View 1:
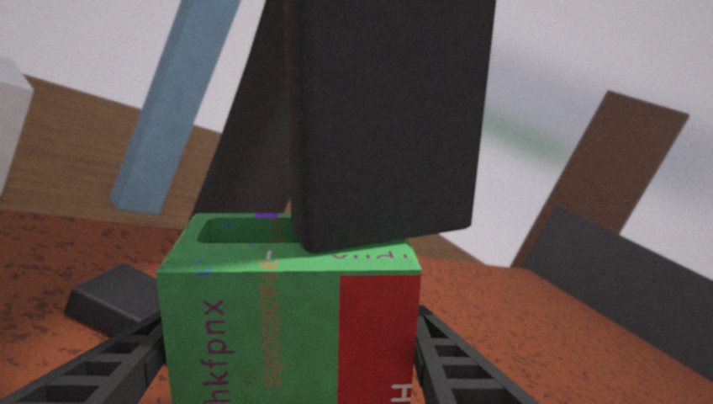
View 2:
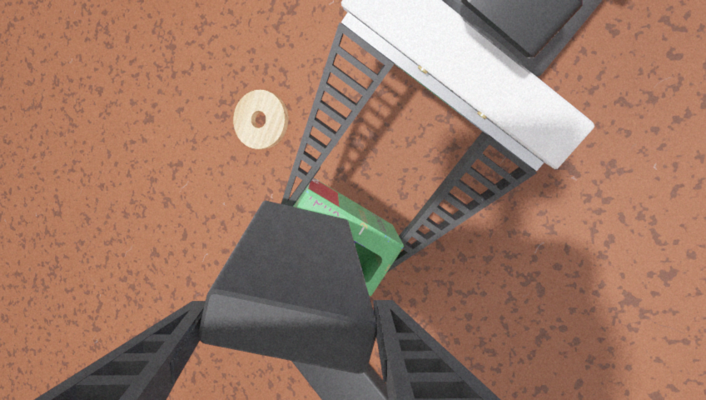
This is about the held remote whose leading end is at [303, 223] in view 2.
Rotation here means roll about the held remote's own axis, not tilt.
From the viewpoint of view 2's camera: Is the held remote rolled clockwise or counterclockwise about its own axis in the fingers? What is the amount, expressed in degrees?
Clockwise, 13.9°

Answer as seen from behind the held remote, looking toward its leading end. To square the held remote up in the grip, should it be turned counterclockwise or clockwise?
Counterclockwise

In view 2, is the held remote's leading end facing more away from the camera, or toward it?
Away
